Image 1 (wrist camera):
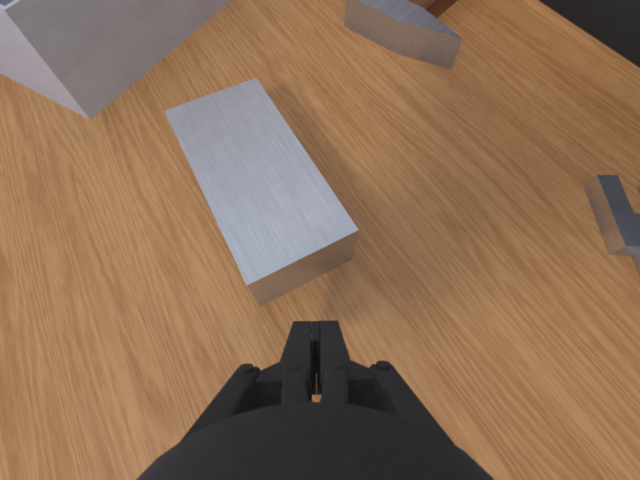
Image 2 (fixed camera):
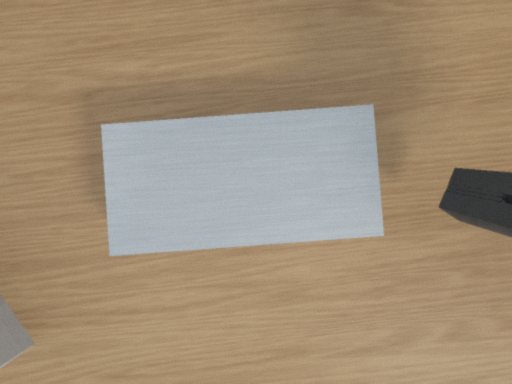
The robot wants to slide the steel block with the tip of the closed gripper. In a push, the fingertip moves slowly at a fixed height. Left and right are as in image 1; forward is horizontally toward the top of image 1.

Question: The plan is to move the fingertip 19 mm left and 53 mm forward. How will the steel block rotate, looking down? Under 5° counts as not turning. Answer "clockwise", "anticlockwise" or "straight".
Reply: straight

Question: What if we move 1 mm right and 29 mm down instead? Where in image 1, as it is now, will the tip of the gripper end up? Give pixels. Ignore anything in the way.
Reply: [318, 353]

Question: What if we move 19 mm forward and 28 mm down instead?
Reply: [316, 318]
